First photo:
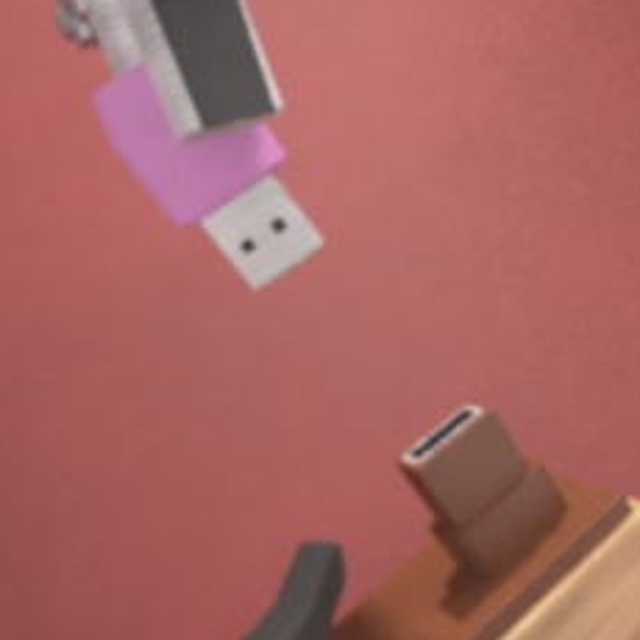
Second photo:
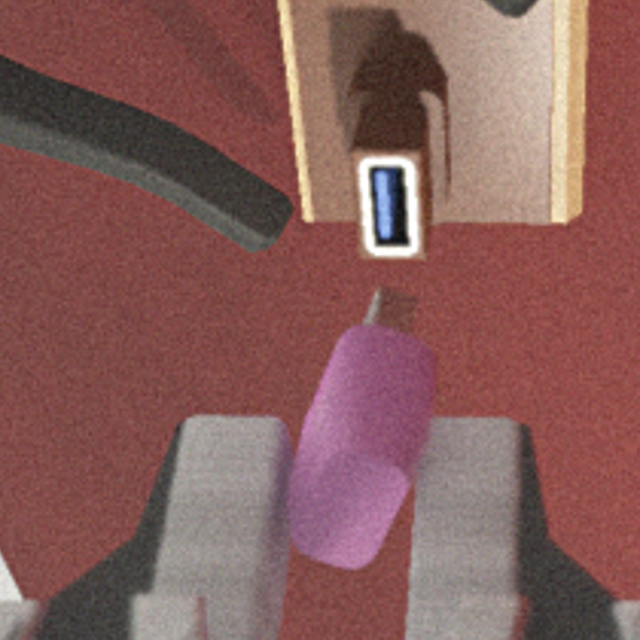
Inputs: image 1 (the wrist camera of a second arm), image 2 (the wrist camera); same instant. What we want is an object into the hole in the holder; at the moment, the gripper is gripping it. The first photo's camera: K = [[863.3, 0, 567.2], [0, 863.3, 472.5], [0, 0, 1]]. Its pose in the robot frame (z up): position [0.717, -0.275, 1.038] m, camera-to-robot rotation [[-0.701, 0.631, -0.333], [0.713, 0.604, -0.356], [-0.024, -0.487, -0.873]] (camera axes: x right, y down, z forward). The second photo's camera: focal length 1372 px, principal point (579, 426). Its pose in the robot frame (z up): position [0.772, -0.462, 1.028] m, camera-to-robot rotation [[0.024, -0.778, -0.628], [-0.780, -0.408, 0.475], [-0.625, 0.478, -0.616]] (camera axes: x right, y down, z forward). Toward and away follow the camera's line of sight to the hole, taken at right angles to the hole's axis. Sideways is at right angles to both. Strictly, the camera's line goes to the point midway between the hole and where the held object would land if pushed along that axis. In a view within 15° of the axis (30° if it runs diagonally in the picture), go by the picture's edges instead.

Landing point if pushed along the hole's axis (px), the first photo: (418, 447)
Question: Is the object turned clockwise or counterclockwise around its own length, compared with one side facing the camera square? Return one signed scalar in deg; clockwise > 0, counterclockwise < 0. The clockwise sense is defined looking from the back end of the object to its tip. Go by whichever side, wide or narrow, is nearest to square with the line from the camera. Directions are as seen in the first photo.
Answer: 10
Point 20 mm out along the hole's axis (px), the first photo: (372, 332)
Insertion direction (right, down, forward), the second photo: [-0.02, -0.63, 0.78]
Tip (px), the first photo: (290, 266)
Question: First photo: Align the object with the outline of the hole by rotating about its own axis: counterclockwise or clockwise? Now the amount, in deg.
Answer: Counterclockwise, 24°
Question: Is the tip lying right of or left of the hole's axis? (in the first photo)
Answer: Left
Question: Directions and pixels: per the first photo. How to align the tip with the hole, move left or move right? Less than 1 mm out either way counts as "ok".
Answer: Right
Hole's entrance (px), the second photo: (389, 207)
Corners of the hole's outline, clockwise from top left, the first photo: (407, 455), (464, 409), (477, 412), (419, 460)
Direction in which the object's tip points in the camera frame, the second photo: [-0.02, -0.60, 0.80]
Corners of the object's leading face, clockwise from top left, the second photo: (380, 282), (419, 297), (381, 379), (344, 366)
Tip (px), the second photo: (381, 332)
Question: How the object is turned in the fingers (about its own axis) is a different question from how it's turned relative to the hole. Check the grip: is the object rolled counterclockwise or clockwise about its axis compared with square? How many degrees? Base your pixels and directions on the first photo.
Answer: Clockwise, 24°
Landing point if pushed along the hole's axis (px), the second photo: (405, 181)
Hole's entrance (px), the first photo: (442, 433)
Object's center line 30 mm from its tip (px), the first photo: (142, 73)
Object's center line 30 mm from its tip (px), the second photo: (350, 506)
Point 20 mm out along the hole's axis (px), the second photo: (375, 291)
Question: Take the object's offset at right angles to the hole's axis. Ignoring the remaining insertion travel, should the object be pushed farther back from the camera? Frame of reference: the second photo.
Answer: Yes.
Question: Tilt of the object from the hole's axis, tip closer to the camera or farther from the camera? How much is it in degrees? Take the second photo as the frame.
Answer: Farther, 2°
